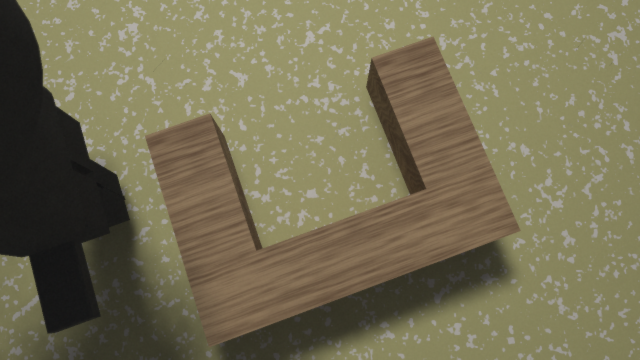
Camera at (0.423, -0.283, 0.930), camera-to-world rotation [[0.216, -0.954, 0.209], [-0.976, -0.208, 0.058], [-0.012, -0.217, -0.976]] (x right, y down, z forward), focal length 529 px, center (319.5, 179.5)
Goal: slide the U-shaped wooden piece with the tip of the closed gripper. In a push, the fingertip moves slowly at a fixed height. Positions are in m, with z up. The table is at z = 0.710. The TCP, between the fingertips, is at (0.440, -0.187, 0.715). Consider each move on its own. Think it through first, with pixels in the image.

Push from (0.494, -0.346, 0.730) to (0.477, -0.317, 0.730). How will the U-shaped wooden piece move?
Center of mass: (335, 208)
Path: (522, 150) to (440, 176)
Looking along the push, its line passes 0.001 m left of the center of mass.
That leaves almost no lever to turn it.
Answer: It slides along with almost no turn.

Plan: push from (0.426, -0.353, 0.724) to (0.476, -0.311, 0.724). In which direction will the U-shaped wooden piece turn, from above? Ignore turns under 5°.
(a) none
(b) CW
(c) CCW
Center of mass: (335, 208)
Path: (511, 330) to (423, 179)
Looking along the push, its line passes 0.037 m right of the center of mass.
Pushing on the right turns it counterclockwise.
Answer: c

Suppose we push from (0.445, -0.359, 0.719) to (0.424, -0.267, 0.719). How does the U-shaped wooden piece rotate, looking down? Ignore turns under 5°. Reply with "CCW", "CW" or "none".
Center of mass: (335, 208)
Path: (528, 281) to (287, 283)
Looking along the push, its line passes 0.029 m left of the center of mass.
Pushing on the left turns it clockwise.
Answer: CW

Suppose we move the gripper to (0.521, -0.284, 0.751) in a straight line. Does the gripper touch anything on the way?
Path of the gripper's tip: (109, 203) to (384, 31)
Height above the table: 0.005 m to 0.041 m
After 0.022 m, a finger hits the U-shaped wooden piece at (145, 136).
Answer: Yes

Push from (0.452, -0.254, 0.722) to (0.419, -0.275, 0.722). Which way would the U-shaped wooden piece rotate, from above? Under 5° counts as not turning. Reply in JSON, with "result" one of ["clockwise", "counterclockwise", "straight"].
Center of mass: (335, 208)
Path: (270, 207) to (303, 302)
Looking along the push, its line passes 0.024 m right of the center of mass.
Pushing on the right turns it counterclockwise.
Answer: {"result": "counterclockwise"}

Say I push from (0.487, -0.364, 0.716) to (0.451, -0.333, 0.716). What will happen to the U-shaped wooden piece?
Center of mass: (335, 208)
Path: (551, 184) to (463, 254)
Looking along the push, its line passes 0.045 m left of the center of mass.
Pushing on the left turns it clockwise.
Answer: It slides, and turns clockwise by about 10° (seen from above).

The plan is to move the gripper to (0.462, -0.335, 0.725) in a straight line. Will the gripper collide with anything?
Path of the gripper's tip: (109, 203) to (477, 225)
Height above the table: 0.005 m to 0.015 m
After 0.024 m, a finger hits the U-shaped wooden piece at (155, 166).
Answer: Yes

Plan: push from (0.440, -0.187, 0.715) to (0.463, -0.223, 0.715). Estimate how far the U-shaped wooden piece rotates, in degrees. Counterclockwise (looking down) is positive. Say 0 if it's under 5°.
Center of mass: (335, 208)
Path: (109, 203) to (205, 169)
Looking along the push, its line passes 0.036 m left of the center of mass.
Pushing on the left turns it clockwise.
Answer: -6
